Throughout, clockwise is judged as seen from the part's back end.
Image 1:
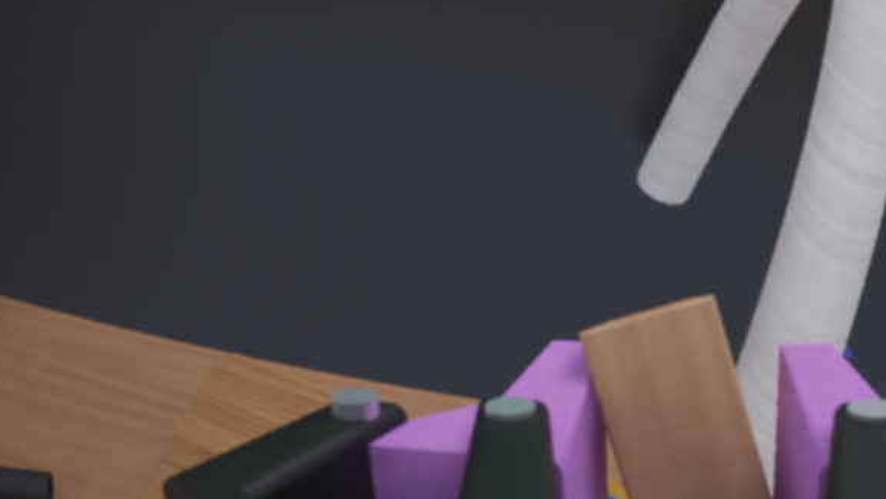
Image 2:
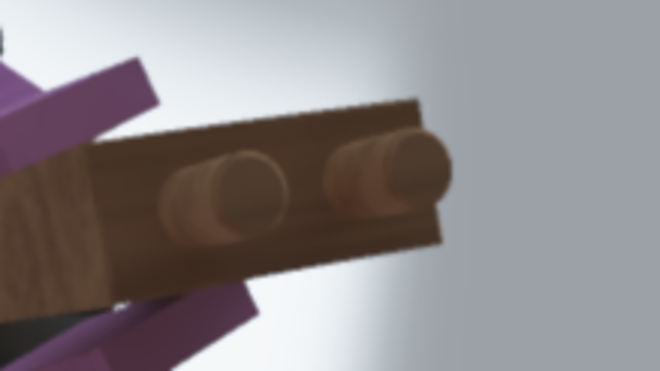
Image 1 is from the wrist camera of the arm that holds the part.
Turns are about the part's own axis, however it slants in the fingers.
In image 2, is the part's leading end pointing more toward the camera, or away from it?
Toward
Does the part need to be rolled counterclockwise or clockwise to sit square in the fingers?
Clockwise
